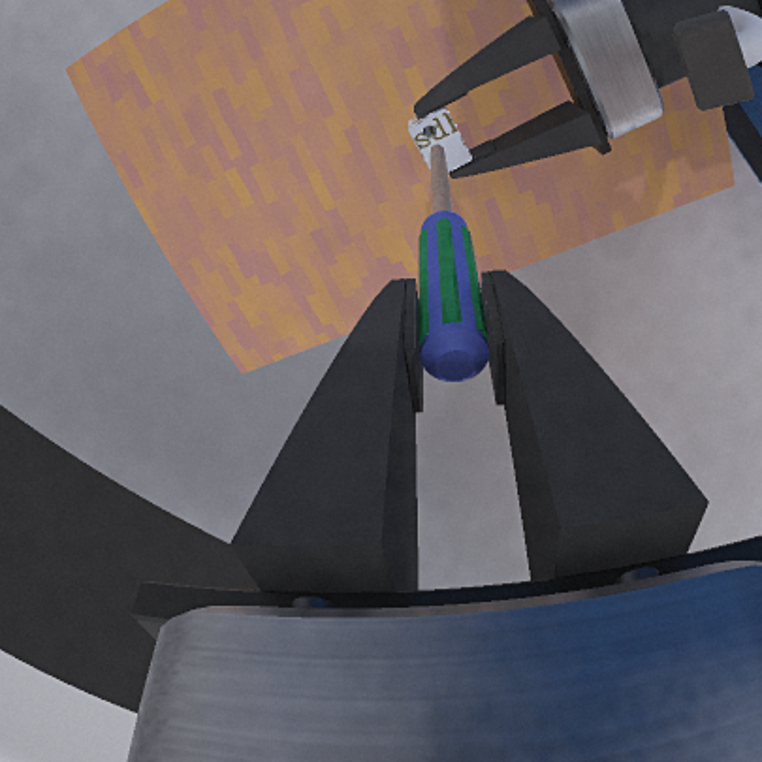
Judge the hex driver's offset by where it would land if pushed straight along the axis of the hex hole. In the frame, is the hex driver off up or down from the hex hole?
down

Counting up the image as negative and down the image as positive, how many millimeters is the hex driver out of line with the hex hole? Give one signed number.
+3.0 mm

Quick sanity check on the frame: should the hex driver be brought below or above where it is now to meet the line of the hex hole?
Above

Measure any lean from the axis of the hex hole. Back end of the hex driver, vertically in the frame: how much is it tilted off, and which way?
3°, down

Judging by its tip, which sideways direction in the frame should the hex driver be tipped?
Left

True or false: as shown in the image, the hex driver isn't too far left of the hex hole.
True

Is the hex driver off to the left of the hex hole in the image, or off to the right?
It's off to the right.
